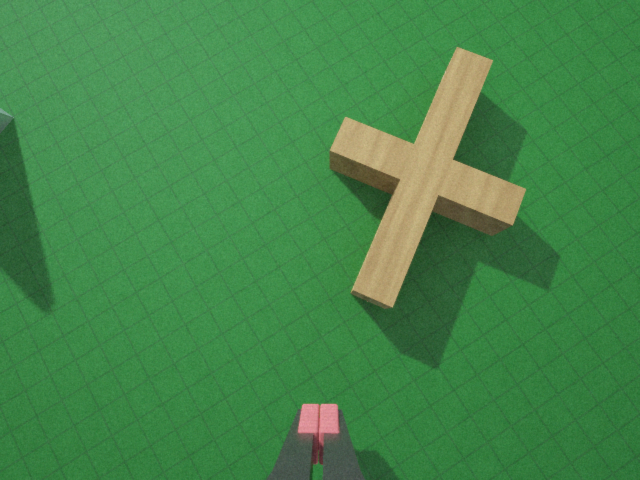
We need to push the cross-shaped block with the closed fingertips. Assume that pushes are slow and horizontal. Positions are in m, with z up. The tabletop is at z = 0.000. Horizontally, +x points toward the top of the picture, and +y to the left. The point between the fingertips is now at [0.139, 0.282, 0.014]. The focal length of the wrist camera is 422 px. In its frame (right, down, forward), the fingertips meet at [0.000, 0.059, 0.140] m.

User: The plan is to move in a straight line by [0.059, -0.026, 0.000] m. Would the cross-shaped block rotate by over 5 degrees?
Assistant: No

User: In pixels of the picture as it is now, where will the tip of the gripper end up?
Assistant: [393, 244]

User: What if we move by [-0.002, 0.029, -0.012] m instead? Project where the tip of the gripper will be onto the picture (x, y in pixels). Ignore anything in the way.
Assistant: [240, 414]
